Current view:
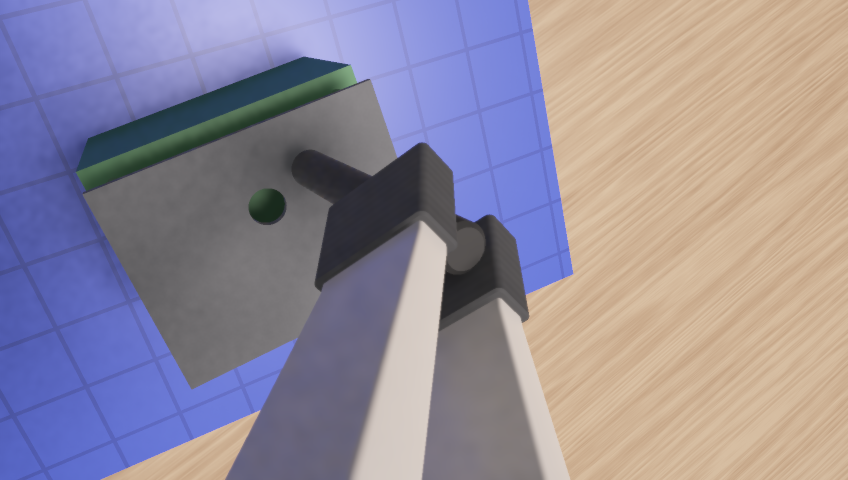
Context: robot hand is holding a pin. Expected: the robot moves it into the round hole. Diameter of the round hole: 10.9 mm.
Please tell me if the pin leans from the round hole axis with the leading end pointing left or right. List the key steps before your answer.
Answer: Leading end at x=308, y=167
50 mm back along its center line: x=391, y=211
If it were straight, that would be at x=362, y=210
The difference has a component of 30.3 px right
At about 4.39 px/mm, that's 30.3 / 4.39 = 6.9 mm
Its rear end leans asin(6.9 / 50) = 8° that way, so its leading end points left
Answer: Left

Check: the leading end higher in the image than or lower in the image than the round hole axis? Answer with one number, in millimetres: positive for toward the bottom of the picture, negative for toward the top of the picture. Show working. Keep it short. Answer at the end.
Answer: Leading end at x=308, y=167, round hole at x=267, y=206
Gap along the axis ≈ 5.5 mm
Pushed straight in, it lands at x=303, y=164
Its miss has a component of 39.5 px toward the top of the picture
Scale that way ≈ 3.42 px/mm
Offset = 39.5 / 3.42 = 11.5 mm
Answer: -11.5

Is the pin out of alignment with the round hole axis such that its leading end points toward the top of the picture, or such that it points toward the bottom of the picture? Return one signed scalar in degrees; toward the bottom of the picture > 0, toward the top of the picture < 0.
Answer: -1

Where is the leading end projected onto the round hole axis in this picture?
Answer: x=271, y=211

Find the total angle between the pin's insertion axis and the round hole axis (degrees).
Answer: 8 degrees
